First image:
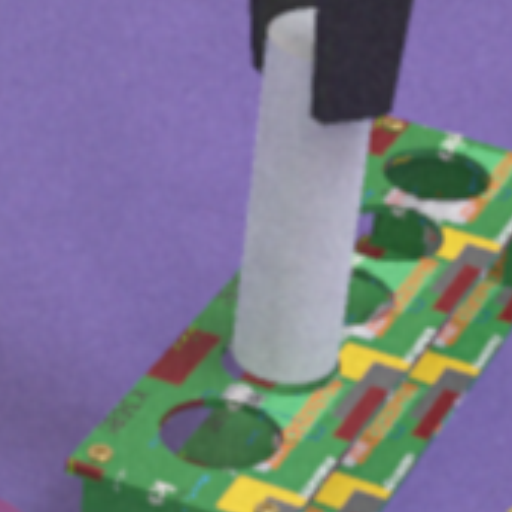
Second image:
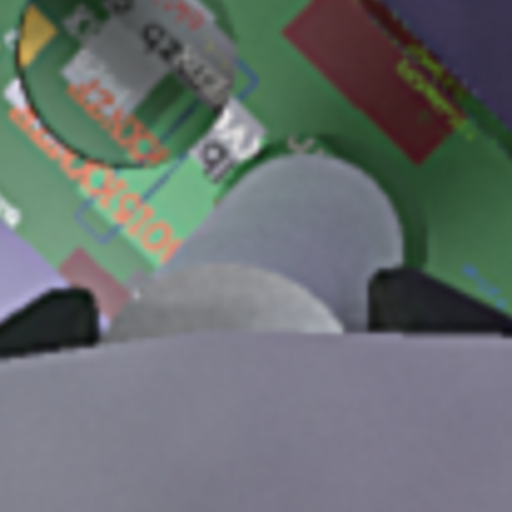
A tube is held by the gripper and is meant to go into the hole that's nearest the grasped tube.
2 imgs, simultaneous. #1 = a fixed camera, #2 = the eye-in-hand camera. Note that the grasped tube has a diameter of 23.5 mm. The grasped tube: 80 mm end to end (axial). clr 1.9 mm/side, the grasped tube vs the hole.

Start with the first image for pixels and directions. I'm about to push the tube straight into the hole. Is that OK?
Yes. It's lined up and straight, so push it straight in.
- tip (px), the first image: [284, 356]
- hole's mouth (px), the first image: [280, 361]
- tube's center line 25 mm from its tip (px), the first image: [296, 261]
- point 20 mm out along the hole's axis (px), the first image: [290, 285]
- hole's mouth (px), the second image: [317, 244]
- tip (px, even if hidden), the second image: [307, 249]
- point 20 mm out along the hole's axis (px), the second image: [303, 272]
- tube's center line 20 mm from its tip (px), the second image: [291, 277]
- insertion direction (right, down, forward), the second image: [0.10, -0.27, 0.96]
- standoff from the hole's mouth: 0.0019 m
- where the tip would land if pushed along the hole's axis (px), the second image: [308, 246]
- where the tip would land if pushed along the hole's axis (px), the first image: [283, 363]

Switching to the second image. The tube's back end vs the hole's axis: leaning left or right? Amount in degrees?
0°
